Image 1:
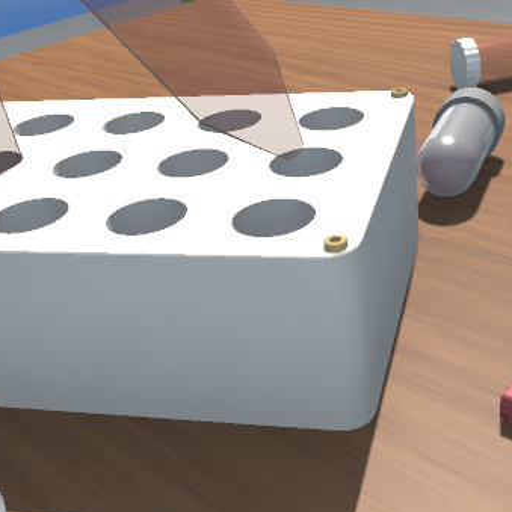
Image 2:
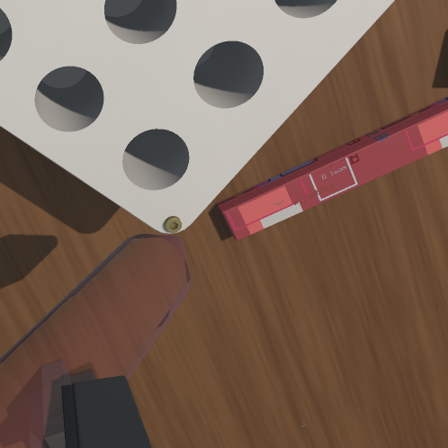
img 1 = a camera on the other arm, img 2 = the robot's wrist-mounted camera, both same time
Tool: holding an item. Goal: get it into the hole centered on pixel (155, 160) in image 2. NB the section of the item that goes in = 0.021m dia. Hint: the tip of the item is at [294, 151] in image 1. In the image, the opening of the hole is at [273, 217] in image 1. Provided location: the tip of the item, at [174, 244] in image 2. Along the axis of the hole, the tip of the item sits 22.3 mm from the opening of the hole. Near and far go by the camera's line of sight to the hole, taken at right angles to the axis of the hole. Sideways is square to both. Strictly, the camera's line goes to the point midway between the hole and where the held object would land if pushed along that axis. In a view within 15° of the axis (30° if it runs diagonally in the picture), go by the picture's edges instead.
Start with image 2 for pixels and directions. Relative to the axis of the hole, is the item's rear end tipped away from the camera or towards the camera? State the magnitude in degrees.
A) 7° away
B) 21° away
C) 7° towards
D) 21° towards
D
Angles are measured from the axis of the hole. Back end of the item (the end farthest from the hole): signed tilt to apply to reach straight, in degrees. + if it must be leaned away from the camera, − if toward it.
21°
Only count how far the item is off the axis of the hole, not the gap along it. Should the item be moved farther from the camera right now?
No
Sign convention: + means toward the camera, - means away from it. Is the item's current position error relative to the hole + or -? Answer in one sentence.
The error is -.
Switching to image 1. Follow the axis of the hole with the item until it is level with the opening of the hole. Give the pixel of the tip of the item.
[306, 241]
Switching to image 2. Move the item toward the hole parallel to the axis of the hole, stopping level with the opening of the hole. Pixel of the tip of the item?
[158, 207]
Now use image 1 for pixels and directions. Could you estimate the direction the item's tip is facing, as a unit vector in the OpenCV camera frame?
[0.60, 0.54, 0.59]
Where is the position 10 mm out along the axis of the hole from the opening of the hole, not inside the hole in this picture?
[267, 180]
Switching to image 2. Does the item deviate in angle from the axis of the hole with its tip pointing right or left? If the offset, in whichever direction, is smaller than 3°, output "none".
Right
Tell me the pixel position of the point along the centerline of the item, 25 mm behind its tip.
[143, 281]
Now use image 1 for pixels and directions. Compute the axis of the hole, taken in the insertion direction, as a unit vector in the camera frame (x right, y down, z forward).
[0.09, 0.80, 0.60]
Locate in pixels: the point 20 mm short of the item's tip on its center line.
[232, 82]
